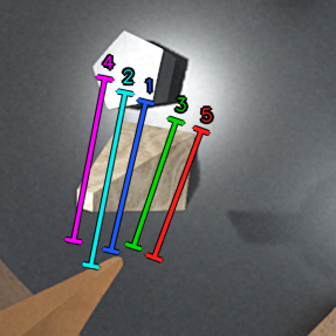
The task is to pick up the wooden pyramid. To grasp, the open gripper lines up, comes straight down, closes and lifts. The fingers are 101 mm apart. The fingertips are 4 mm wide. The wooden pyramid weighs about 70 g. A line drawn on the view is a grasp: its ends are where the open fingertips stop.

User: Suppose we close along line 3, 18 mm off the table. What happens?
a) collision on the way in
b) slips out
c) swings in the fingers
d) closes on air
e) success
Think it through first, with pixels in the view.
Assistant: Open fingertips: (133, 246) and (176, 120)
Way in: clear.
The fingers overlap it by 62 mm from their tips.
Width at the pads: 48 mm
Once gripped, the pads press on it about 20° from head-on.
Weight: about 70 g
Center of mass: (138, 172), 10 mm horizontally from the middle of where it's gripped
The pads can hold that.
Answer: e
